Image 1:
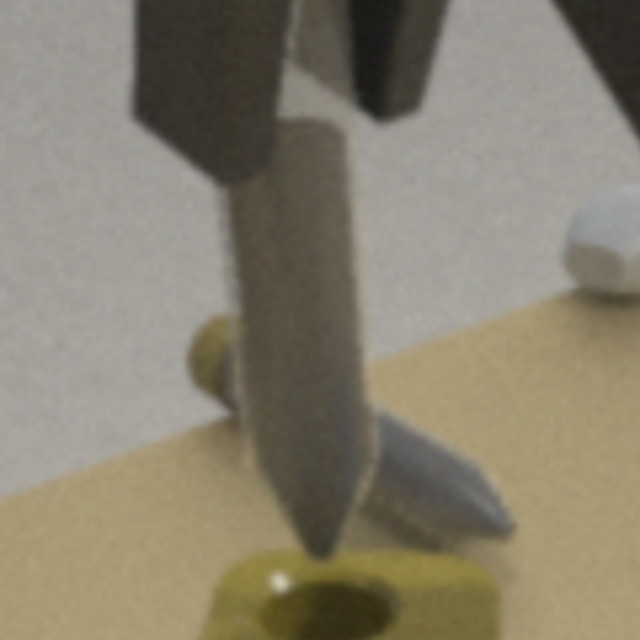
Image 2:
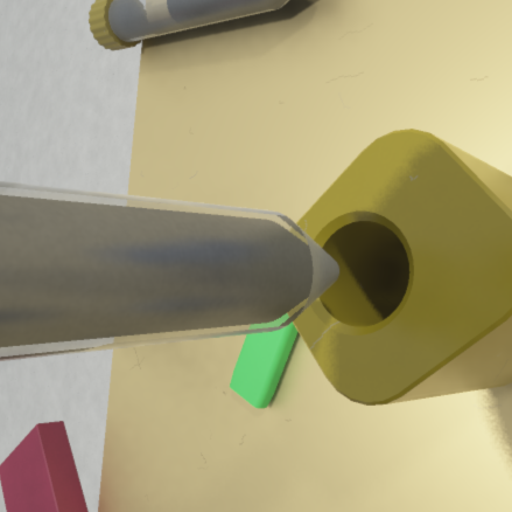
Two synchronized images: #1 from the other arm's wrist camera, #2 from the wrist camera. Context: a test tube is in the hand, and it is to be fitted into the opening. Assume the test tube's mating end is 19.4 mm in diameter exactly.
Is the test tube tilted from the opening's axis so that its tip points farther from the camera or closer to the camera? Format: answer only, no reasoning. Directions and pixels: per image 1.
farther
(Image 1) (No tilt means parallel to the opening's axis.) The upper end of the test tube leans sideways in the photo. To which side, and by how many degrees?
Left, 4°
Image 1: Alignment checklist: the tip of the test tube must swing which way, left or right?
left
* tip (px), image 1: (322, 557)
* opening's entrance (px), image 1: (325, 606)
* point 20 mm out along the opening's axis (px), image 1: (323, 490)
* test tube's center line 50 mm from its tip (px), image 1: (293, 248)
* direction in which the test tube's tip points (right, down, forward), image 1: [0.06, 0.86, 0.50]
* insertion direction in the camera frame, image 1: [0.00, 0.89, 0.46]
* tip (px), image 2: (327, 271)
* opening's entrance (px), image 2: (354, 272)
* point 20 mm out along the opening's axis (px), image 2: (289, 263)
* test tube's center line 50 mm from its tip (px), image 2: (84, 271)
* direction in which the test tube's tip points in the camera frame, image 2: [0.74, 0.00, 0.67]
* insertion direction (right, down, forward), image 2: [0.73, 0.08, 0.67]
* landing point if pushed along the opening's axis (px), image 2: (354, 274)
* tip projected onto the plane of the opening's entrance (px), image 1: (323, 607)
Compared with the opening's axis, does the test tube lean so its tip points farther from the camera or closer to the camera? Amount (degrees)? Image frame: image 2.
0°
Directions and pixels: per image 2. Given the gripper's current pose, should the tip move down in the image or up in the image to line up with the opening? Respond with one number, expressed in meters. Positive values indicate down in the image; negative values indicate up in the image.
-0.0004
